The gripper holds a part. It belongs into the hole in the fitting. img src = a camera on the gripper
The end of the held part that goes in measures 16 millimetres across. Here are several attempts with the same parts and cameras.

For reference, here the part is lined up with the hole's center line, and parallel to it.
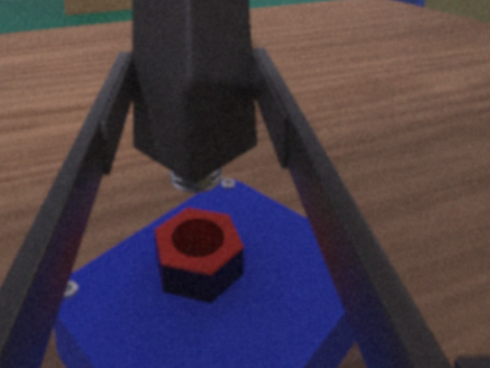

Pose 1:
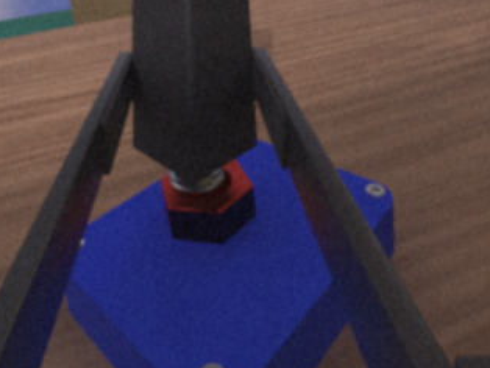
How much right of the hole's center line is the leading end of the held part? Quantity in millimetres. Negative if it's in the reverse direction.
-2

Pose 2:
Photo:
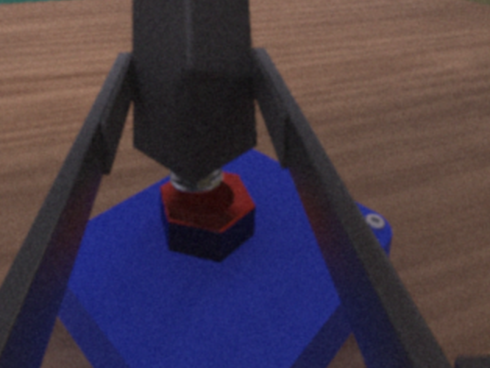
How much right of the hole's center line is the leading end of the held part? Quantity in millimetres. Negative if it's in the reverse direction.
-3

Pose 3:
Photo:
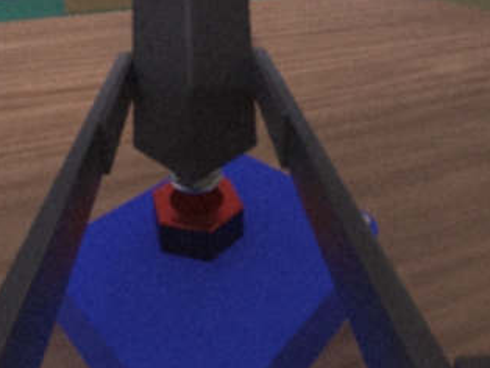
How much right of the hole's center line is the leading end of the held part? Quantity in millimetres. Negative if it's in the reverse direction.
0

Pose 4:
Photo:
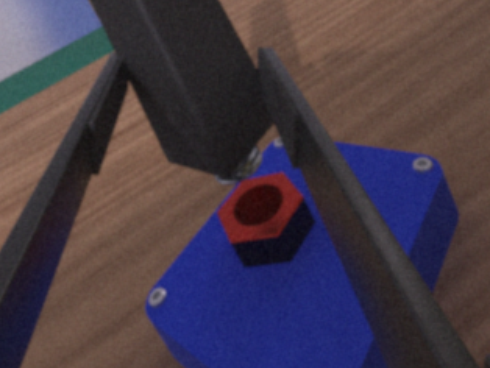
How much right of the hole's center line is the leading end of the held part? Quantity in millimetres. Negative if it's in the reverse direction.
0

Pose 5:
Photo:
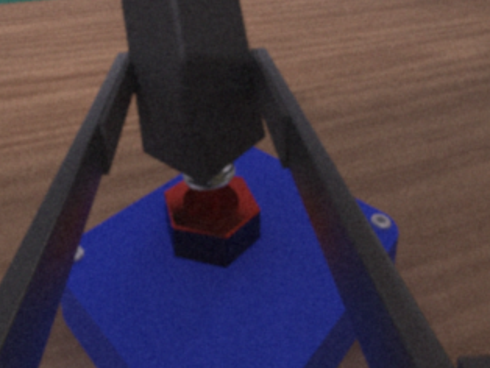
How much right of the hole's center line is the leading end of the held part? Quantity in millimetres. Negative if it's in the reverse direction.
0

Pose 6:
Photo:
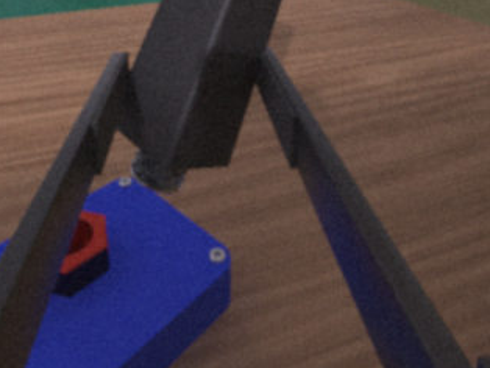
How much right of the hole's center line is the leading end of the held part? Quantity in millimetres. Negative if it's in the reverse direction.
27
